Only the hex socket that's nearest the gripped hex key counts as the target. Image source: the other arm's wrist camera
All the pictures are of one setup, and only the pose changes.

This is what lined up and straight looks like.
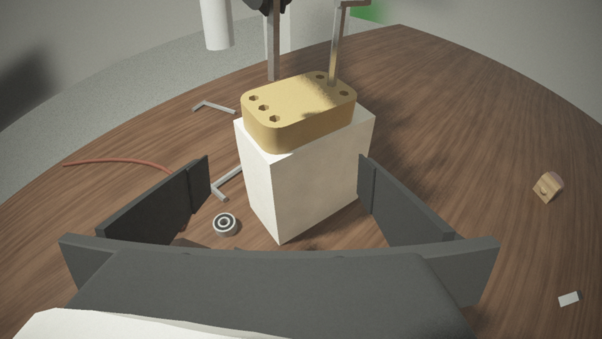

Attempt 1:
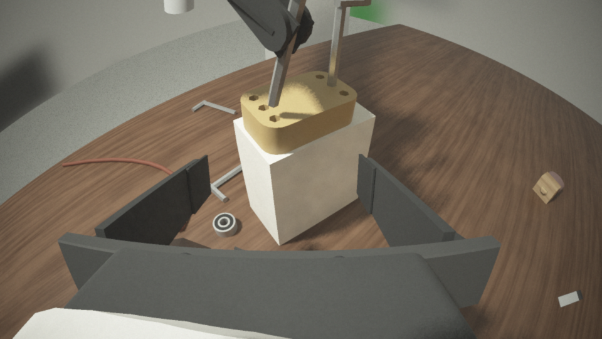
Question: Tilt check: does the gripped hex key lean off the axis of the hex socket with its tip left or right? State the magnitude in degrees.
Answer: 10° left

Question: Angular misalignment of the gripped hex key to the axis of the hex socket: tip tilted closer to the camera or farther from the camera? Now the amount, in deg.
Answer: 11° farther

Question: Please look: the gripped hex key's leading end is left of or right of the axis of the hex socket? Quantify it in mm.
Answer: 1.0 mm left

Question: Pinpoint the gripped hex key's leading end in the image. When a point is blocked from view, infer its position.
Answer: (272, 104)

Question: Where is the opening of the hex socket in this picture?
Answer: (274, 118)

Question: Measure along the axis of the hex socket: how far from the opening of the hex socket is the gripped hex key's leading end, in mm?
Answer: 9.0 mm

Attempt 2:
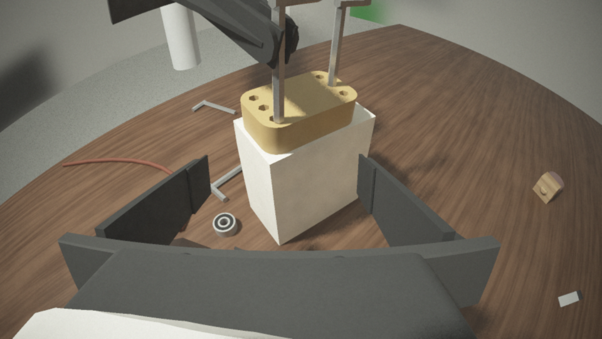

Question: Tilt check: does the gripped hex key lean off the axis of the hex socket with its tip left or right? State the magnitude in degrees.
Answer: 0°

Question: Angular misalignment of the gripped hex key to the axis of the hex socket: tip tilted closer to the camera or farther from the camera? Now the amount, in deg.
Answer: 0°

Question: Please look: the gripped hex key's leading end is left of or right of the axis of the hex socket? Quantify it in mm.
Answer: 2.4 mm right

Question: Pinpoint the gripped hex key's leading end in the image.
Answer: (278, 120)

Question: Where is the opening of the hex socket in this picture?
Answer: (274, 118)

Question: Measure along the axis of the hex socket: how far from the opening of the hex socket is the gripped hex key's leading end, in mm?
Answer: 0.5 mm
